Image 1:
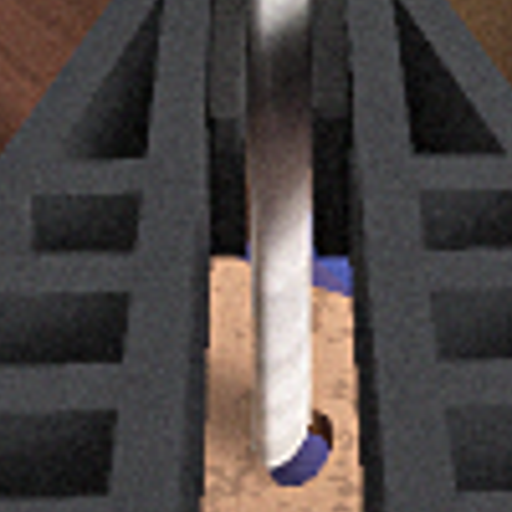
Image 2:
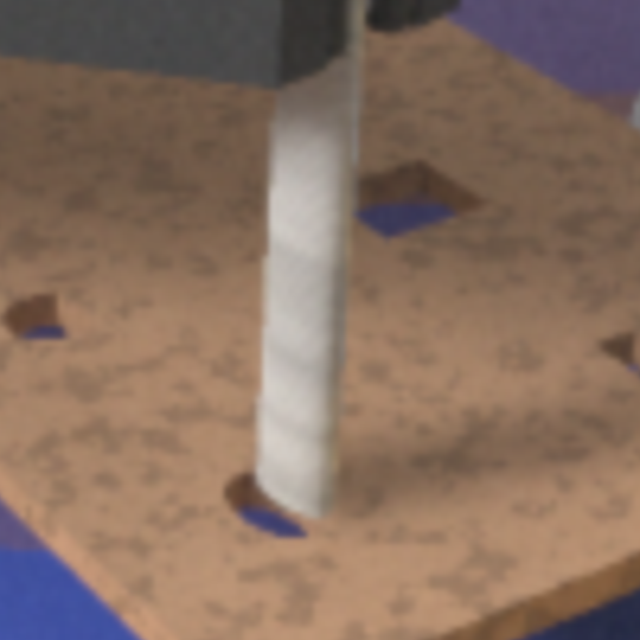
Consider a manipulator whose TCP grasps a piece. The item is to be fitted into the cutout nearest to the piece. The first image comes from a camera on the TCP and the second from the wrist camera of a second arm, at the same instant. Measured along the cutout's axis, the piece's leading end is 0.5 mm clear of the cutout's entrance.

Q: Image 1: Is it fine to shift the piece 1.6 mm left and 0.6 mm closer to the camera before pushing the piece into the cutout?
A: No. That move goes the wrong way. Swing the piece's upper end 6.4° right, pivoting on its tip. Shift the piece 1.6 mm right and 0.6 mm closer to the camera. Then push it straight in.
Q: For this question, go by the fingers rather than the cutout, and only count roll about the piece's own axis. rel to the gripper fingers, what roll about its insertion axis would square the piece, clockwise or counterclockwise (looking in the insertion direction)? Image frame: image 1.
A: counterclockwise
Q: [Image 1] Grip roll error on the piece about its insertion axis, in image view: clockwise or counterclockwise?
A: clockwise
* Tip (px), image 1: (282,434)
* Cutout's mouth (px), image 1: (301,448)
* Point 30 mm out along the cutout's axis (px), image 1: (347,145)
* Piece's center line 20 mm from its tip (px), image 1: (280,231)
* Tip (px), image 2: (295,490)
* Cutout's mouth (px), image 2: (271,505)
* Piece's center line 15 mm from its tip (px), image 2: (307,271)
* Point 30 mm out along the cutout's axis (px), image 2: (241,58)
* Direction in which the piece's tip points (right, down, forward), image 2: [-0.06, 0.86, 0.50]
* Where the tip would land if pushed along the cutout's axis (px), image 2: (296,497)
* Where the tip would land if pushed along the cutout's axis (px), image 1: (281,438)
